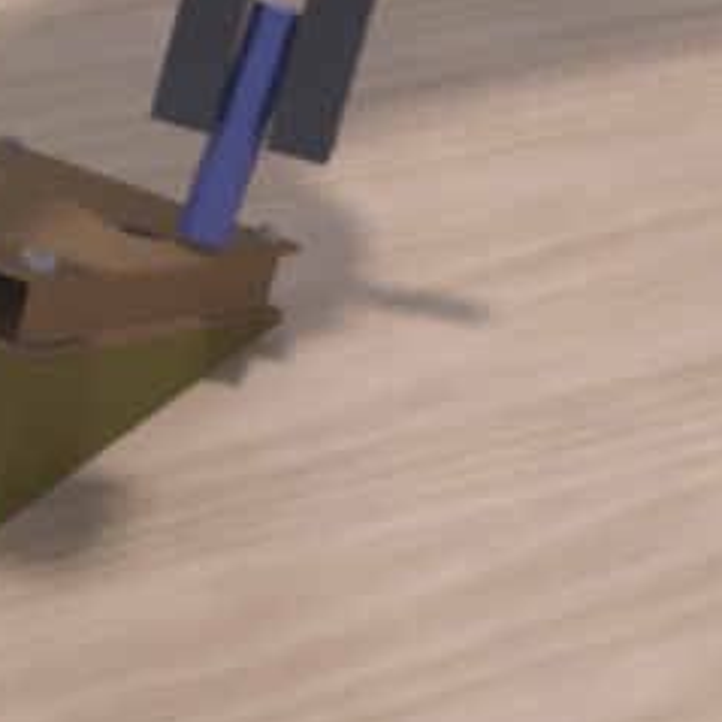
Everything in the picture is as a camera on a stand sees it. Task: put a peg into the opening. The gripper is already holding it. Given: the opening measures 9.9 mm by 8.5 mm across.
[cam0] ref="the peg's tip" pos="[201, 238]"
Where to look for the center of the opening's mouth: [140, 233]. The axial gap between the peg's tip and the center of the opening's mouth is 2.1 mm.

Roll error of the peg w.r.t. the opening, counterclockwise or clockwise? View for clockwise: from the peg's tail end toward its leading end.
counterclockwise
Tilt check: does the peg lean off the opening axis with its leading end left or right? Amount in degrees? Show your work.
Leading end at [201, 238]
30 mm back along its center line: [257, 76]
If it were straight, that would be at [246, 73]
The difference has a component of 11.8 px right
At about 5.74 px/mm, that's 11.8 / 5.74 = 2.1 mm
Its tail end leans asin(2.1 / 30) = 4° that way, so its leading end points left
=> left, 4°
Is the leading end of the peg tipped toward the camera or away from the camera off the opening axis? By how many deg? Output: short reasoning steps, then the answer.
If it were straight, the peg would be seen about 79° from end-on
It's seen about 81° from end-on
Its tail end leans 81 - 79 = 2° away from the camera, so its leading end points toward the camera
=> toward, 2°
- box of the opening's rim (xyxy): [117, 224, 164, 241]
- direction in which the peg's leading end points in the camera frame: [-0.31, 0.90, 0.29]
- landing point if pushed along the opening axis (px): [198, 250]
